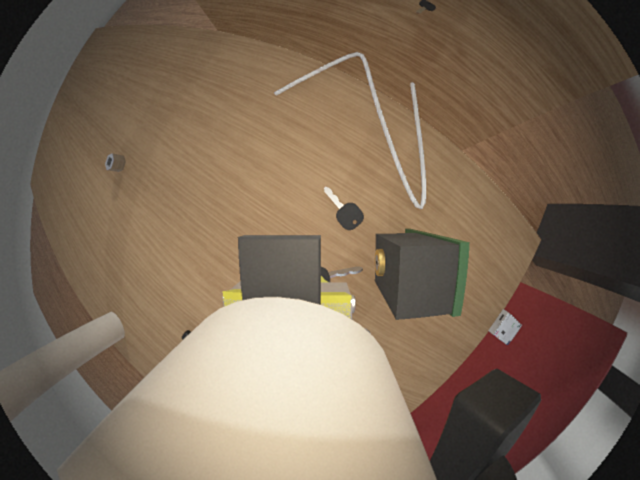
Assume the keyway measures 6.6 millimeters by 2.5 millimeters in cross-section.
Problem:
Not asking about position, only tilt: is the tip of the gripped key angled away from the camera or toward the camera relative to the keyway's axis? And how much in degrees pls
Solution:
Unclear from this view: probably between 2° toward and 28° away. A closer look or another angle would help.

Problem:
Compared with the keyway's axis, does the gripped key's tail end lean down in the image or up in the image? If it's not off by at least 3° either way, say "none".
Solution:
Down

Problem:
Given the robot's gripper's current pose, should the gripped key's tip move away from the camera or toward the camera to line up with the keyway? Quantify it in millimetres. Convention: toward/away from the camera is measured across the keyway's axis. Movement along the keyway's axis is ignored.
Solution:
Can't tell exactly from this view: somewhere between 7 mm toward and 11 mm away. I'd look again from closer, or from another side.

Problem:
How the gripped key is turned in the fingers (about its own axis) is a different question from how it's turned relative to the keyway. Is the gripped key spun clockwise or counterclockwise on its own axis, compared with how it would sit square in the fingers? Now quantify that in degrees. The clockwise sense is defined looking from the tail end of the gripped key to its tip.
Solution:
Unclear from this view: somewhere between 66° clockwise and 9° clockwise. A closer look or another angle would help.

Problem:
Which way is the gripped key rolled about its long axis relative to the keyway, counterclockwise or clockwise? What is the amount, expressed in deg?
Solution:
Hard to tell from this view: probably between 33° clockwise and 25° counterclockwise. I'd look again from closer, or from another side.
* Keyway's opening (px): (376, 262)
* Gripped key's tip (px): (362, 268)
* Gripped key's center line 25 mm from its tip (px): (330, 275)
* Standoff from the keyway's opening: 11 mm
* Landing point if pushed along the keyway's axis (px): (376, 268)
